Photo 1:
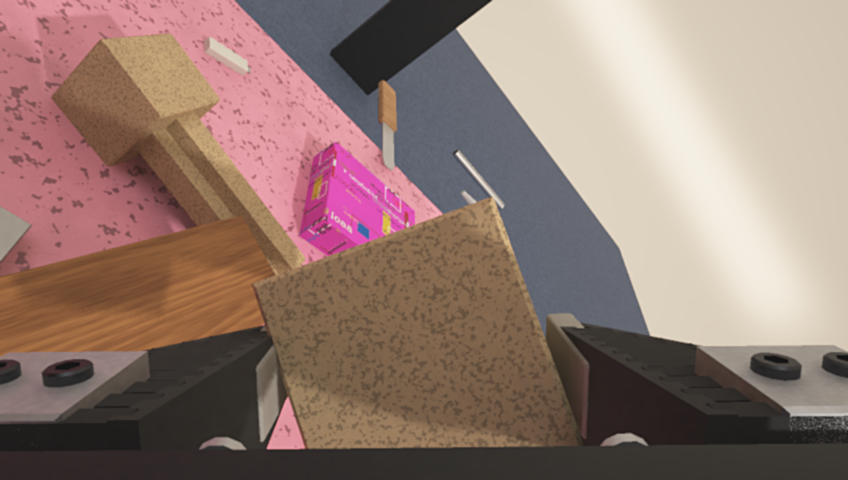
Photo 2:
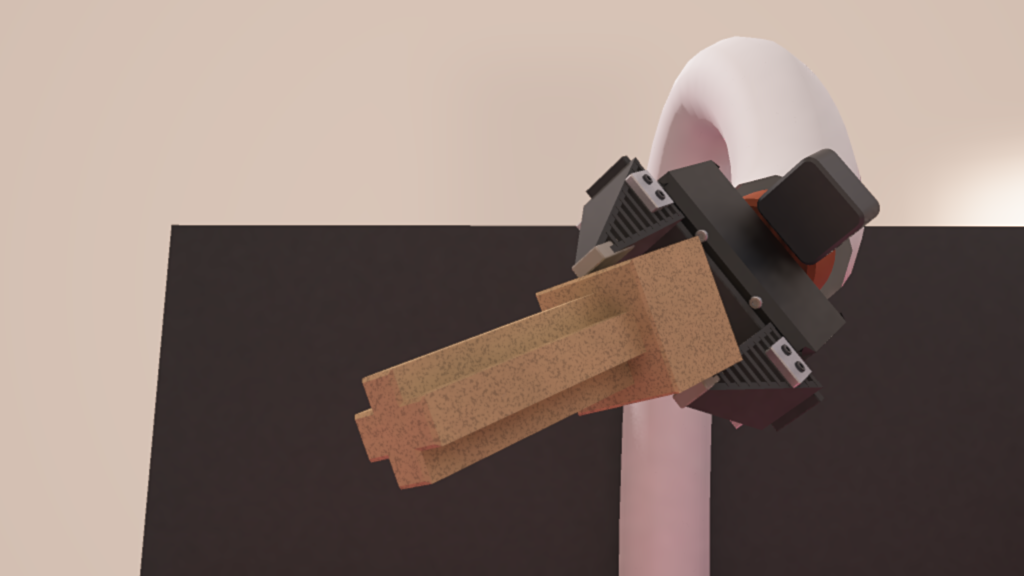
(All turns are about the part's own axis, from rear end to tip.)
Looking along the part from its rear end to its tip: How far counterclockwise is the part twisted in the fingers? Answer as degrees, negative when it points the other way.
19.0

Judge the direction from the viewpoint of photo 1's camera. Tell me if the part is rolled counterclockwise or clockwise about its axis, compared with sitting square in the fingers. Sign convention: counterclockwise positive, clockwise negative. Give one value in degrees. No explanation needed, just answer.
19.0

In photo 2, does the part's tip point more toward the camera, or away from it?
Toward

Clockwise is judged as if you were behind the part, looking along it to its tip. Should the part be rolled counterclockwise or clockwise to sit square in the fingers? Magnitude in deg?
19.0 deg clockwise
